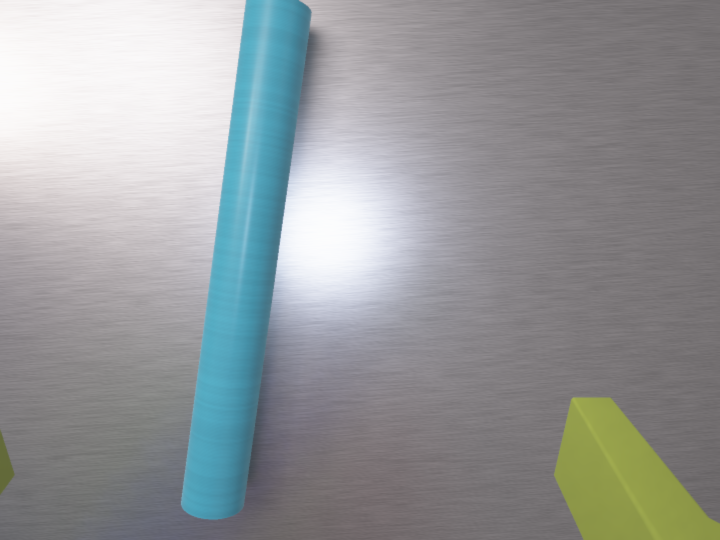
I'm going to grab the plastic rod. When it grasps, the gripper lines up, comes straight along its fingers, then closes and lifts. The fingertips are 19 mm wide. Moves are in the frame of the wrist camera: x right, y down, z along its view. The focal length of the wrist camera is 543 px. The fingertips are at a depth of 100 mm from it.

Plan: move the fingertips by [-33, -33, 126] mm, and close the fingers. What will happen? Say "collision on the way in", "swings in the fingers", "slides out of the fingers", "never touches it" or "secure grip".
secure grip
